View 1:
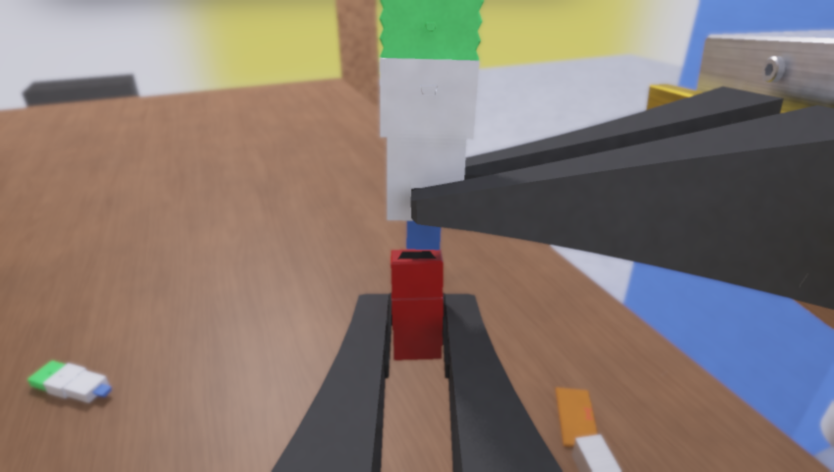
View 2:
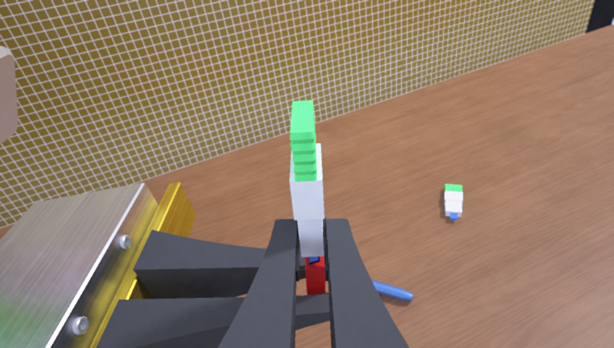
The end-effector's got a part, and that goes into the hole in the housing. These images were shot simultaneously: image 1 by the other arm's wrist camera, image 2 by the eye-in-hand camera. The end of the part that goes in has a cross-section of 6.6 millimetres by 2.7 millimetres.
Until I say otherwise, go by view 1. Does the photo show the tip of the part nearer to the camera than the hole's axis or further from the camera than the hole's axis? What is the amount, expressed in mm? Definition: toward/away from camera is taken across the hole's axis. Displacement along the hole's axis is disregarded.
Nearer, 0.1 mm
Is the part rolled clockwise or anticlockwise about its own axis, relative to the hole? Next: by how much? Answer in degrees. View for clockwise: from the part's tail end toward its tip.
Clockwise, 3°
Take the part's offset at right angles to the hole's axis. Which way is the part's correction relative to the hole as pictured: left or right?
Left
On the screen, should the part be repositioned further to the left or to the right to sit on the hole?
It should be repositioned further to the left.
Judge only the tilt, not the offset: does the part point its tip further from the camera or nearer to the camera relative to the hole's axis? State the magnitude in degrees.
Further, 1°
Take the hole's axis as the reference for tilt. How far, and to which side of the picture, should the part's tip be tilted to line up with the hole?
2° to the right
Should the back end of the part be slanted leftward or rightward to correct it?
It should be slanted leftward.
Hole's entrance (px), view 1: [416, 254]
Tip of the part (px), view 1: [423, 246]
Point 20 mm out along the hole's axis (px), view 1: [415, 157]
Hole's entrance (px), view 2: [314, 255]
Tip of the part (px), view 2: [313, 254]
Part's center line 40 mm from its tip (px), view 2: [304, 147]
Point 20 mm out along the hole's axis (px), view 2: [312, 207]
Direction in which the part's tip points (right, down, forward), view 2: [0.07, 0.80, 0.60]
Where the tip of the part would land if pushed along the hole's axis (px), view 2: [314, 258]
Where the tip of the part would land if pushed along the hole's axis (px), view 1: [423, 255]
